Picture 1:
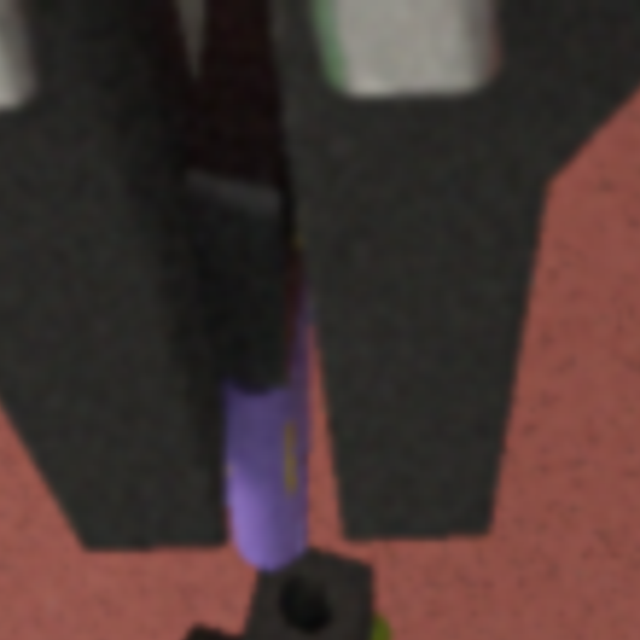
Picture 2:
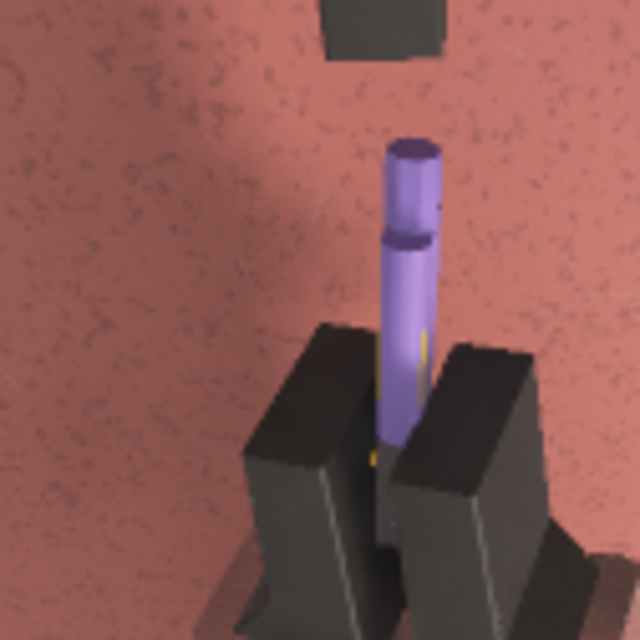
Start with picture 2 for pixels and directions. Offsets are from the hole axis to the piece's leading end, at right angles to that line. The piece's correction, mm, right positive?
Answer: -1.7 mm

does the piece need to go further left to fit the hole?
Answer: yes

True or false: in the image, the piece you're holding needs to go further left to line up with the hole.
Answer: True

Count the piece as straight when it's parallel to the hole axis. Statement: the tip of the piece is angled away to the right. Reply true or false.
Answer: true

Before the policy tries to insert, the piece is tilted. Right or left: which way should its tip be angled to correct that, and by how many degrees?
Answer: Left, 6 degrees

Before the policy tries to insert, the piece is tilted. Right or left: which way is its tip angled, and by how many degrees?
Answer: Right, 6 degrees

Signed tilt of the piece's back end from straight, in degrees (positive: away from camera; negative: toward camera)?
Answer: -7°
